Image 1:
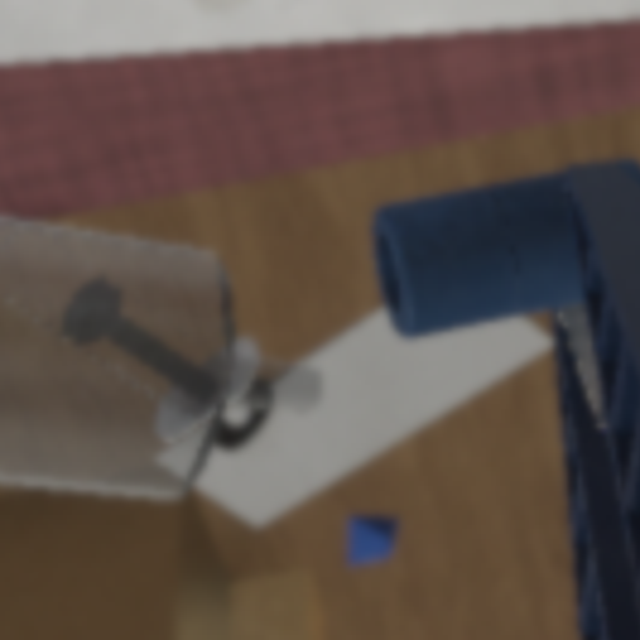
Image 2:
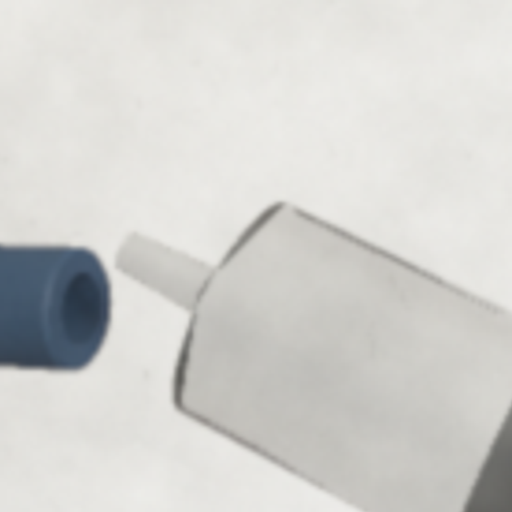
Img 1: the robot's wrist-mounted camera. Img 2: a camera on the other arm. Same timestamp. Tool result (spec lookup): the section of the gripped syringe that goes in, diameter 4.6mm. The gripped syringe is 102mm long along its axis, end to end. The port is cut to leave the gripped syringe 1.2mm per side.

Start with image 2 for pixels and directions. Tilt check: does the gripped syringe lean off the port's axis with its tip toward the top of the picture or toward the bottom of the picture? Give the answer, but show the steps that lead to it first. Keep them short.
Tip at (126, 250)
30 mm back along its center line: (420, 401)
If it were straight, that would be at (444, 259)
The difference has a component of 144.4 px toward the bottom of the picture
At about 12.09 px/mm, that's 144.4 / 12.09 = 11.9 mm
Its tail end leans asin(11.9 / 30) = 23° that way, so its tip points toward the top of the picture
Answer: up
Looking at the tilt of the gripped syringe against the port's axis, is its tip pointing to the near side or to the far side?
near side
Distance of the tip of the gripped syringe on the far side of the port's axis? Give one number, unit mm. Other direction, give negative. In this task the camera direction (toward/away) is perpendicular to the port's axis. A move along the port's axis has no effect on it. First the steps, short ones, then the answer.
Image 2: tip at (126, 250), port at (81, 308)
Image 1: tip at (314, 389), port at (388, 273)
Let g be the gap along the axis, d the offset away from image 2's camera, and s the offset downward in image 2
s ≈ -5.5 mm
In image 2 it looks 3.5 mm out along the axis: 0.85 g + 0.53 d + 0.01 s = 3.5
In image 1 it looks 8.6 mm across the axis (down is positive): -0.81 d - 0.59 s = 8.6
Solving: g = 8.3 mm, d = -6.6 mm
Answer: -6.6
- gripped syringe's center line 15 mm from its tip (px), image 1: (149, 368)
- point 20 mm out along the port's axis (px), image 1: (161, 319)
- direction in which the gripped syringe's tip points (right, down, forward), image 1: [0.87, 0.19, 0.45]
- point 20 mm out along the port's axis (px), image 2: (271, 317)
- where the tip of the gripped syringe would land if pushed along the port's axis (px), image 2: (47, 248)
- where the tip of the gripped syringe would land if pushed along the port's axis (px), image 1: (406, 369)
